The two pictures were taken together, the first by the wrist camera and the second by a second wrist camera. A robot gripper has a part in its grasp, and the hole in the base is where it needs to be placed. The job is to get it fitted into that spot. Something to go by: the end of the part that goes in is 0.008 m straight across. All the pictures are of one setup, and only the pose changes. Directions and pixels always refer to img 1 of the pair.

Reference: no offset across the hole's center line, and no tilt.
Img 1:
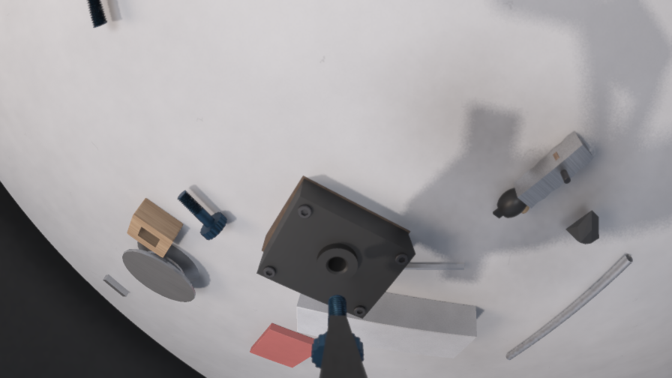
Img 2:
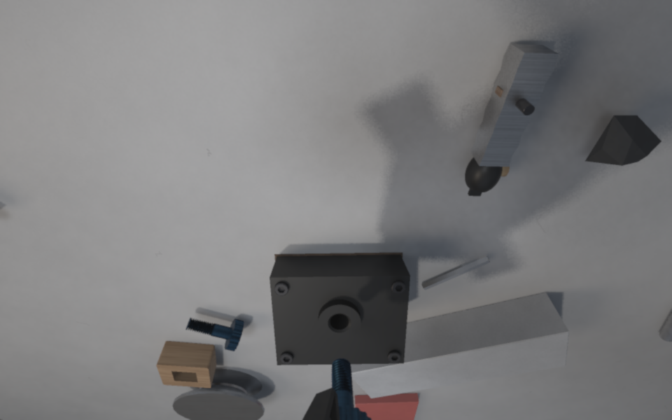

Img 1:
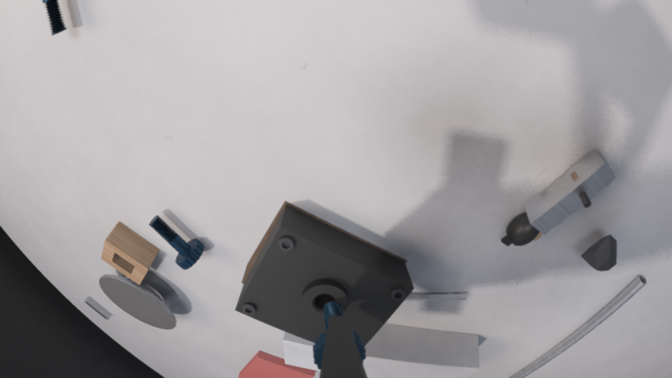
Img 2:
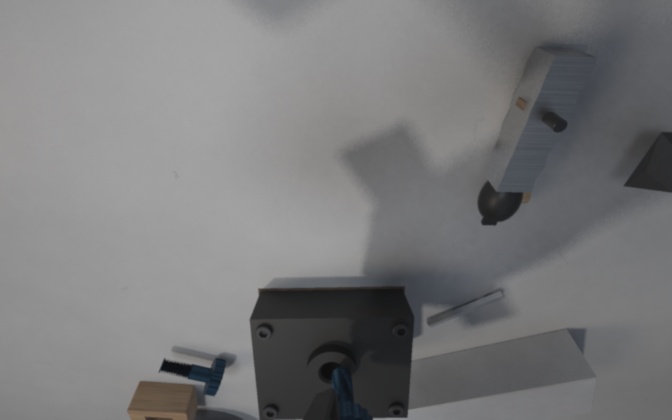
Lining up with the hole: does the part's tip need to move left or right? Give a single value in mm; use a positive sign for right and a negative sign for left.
-3.2
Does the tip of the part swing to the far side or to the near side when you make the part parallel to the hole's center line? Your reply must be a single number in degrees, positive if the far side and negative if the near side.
-6
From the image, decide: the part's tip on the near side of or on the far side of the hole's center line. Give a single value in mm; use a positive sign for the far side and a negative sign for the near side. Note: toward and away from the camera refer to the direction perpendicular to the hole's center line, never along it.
2.4
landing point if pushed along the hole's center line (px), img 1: (332, 307)

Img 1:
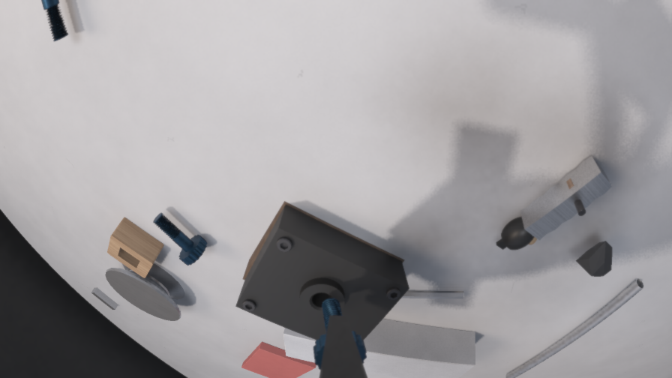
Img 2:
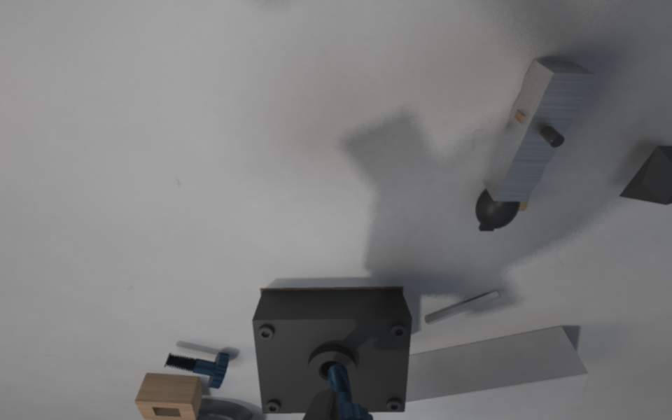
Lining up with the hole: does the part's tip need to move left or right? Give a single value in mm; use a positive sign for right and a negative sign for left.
-4.0
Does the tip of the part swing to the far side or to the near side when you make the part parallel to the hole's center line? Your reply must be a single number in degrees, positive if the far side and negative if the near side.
-4
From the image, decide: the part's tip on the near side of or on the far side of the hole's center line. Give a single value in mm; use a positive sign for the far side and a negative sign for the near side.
-2.6
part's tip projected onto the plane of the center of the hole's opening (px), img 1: (331, 297)

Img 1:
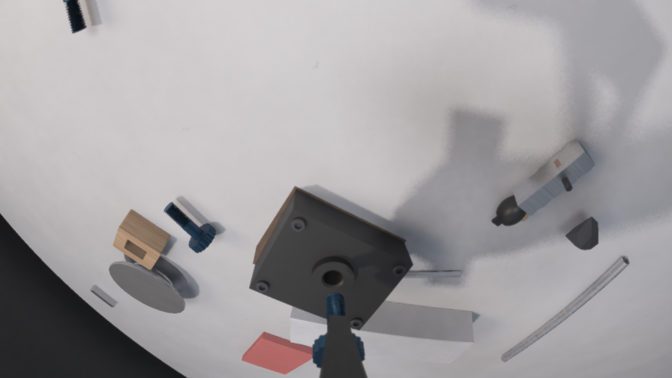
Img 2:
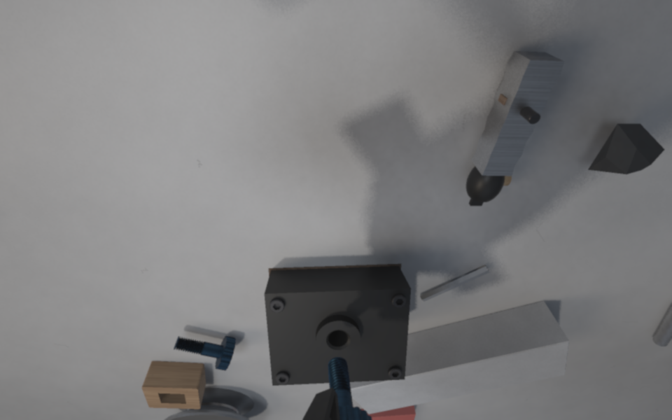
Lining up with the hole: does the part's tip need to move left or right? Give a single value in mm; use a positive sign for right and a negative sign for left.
-0.5
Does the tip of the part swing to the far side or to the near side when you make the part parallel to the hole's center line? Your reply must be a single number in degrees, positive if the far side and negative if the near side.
2
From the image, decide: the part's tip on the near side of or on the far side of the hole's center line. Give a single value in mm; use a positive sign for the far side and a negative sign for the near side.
-3.5
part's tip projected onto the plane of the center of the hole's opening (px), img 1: (333, 273)

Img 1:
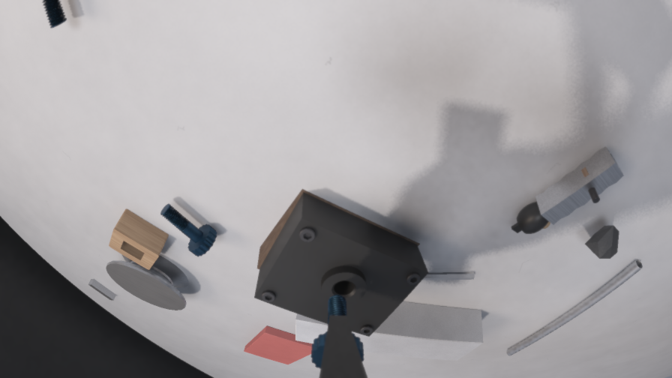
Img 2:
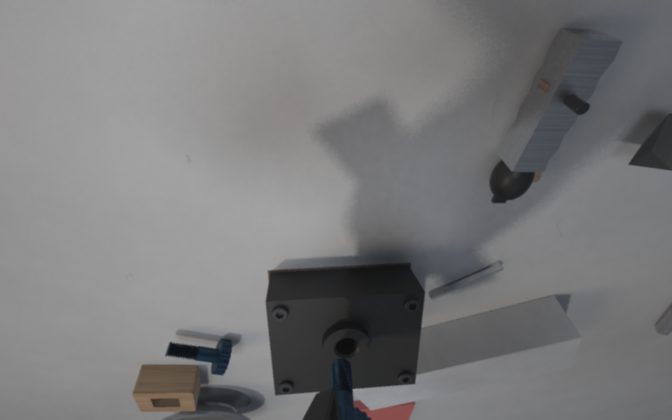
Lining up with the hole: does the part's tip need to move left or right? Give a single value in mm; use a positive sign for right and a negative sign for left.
3.4
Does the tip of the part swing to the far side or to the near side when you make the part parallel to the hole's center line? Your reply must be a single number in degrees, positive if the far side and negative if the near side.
-4
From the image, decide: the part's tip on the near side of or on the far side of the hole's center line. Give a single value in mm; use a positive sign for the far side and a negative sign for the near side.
-0.8
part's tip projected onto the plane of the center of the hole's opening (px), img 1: (336, 288)
